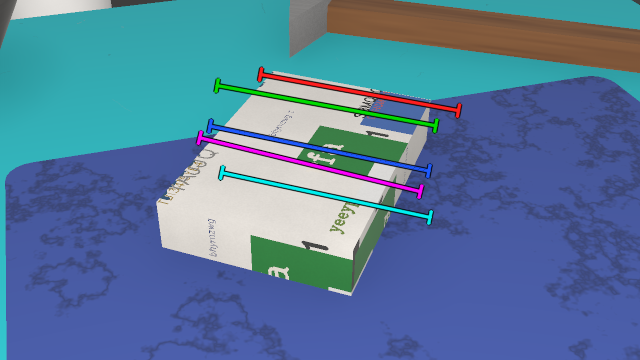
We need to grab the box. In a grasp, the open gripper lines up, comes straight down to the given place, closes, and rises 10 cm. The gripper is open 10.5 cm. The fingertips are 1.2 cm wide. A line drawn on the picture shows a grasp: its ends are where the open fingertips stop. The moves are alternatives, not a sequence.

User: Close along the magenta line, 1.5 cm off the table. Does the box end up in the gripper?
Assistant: Yes.

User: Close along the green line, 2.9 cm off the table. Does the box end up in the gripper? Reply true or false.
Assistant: false

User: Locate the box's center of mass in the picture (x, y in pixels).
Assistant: [306, 167]

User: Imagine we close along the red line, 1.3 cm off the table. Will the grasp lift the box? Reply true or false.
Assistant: false
